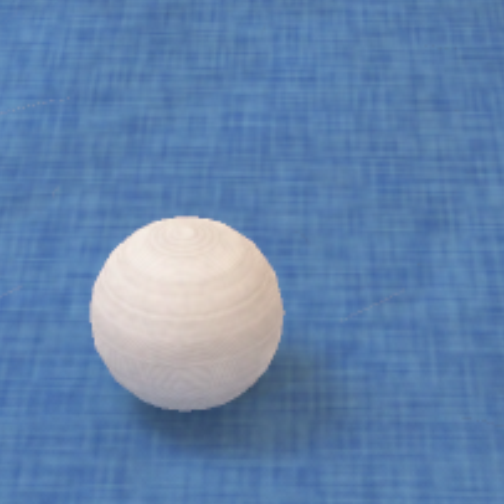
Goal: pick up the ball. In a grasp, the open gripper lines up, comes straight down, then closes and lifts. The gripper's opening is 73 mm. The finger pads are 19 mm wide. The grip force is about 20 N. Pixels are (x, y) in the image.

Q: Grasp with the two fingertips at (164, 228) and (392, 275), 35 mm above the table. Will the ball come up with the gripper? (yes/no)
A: no
